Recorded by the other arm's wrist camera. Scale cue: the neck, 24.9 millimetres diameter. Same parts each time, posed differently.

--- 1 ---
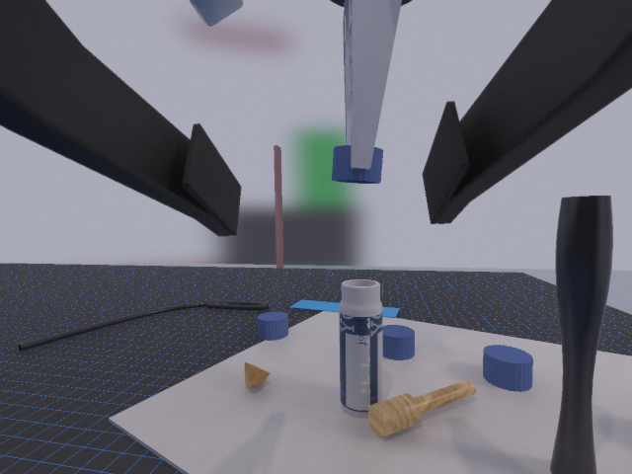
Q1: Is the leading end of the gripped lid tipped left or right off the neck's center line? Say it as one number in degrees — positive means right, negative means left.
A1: -5
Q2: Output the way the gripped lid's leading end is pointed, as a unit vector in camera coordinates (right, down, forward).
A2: [-0.06, 0.99, 0.12]

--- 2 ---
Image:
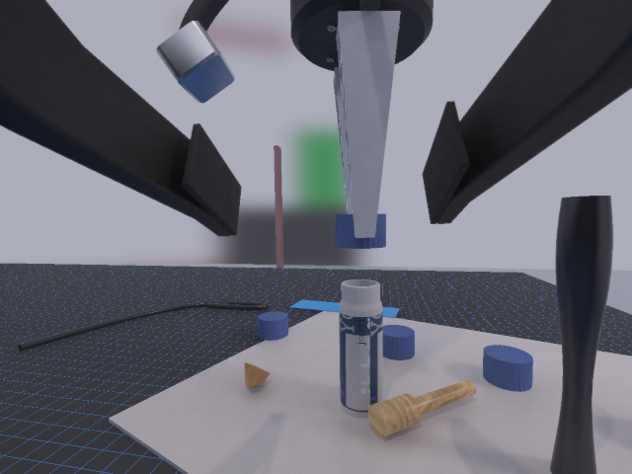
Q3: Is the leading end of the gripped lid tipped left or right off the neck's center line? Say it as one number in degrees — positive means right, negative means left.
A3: 0
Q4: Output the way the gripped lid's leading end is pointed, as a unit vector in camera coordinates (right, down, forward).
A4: [0.01, 1.00, 0.06]

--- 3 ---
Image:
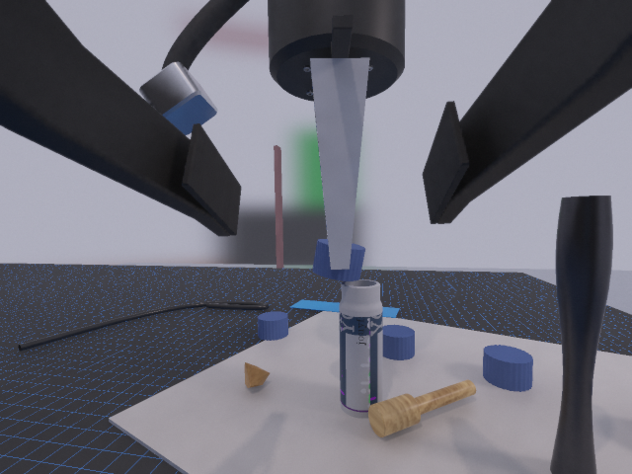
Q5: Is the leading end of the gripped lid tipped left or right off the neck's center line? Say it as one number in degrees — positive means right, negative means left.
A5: -11
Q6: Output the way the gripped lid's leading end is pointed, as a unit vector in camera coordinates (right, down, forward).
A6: [-0.17, 0.98, 0.13]

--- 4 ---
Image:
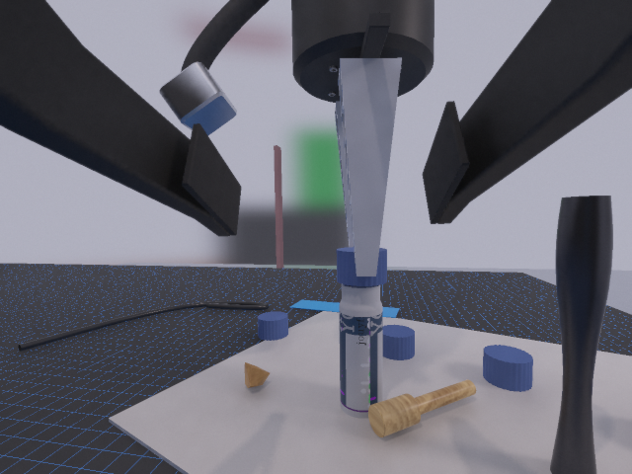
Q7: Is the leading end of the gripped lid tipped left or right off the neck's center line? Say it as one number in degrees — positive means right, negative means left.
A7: 0
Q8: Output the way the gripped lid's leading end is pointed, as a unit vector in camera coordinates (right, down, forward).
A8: [0.01, 1.00, 0.07]

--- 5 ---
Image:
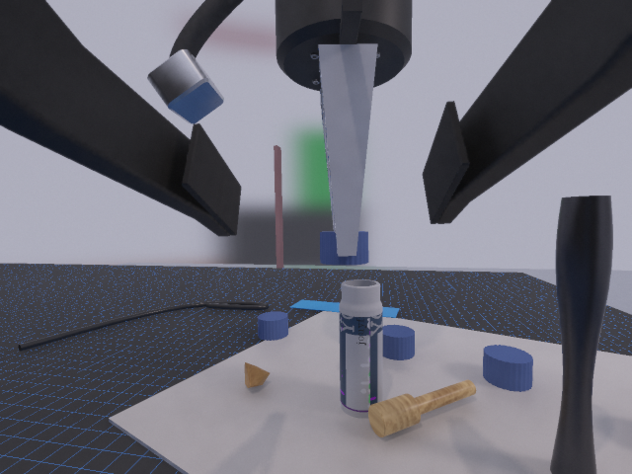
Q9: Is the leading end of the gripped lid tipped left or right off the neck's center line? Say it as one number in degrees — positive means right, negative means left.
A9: 0
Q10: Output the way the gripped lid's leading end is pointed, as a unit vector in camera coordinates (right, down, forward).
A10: [0.01, 1.00, 0.04]

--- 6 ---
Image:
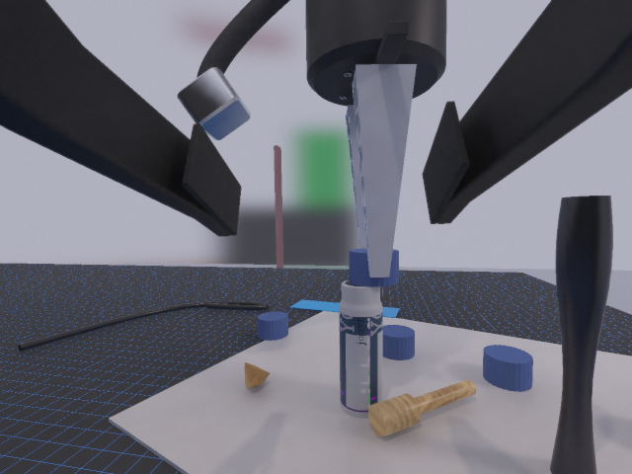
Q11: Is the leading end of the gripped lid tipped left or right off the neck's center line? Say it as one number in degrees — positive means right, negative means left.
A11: 0
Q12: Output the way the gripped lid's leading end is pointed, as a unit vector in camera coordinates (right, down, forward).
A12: [0.01, 1.00, 0.06]

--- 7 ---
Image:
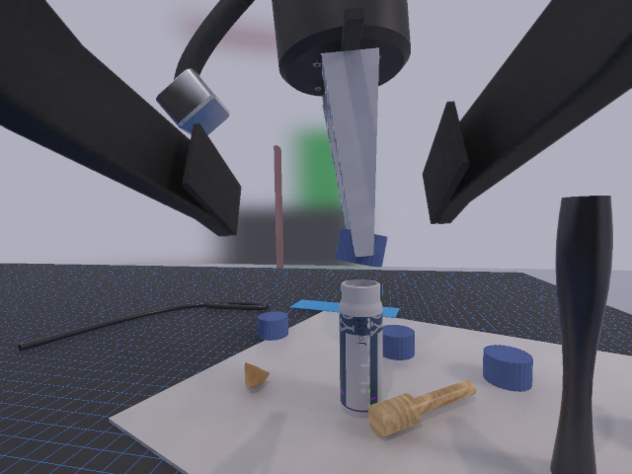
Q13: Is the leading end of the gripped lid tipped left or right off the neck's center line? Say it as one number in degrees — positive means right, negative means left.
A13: -11
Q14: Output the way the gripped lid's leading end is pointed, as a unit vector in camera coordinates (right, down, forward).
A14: [-0.18, 0.98, 0.03]

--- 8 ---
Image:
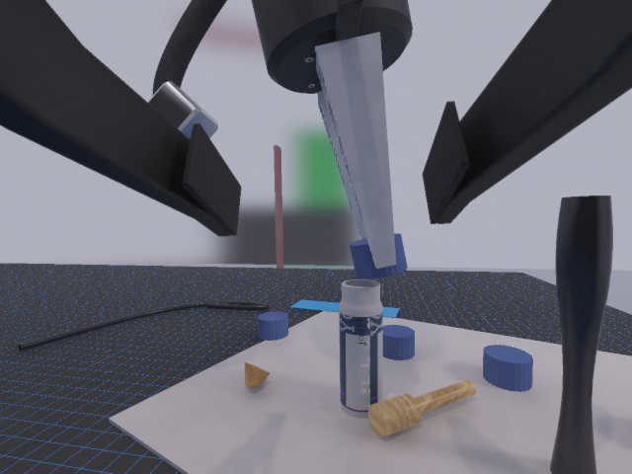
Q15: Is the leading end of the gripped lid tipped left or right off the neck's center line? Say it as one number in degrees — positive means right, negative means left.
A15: 11
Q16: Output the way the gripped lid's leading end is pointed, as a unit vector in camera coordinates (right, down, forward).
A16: [0.21, 0.97, 0.10]
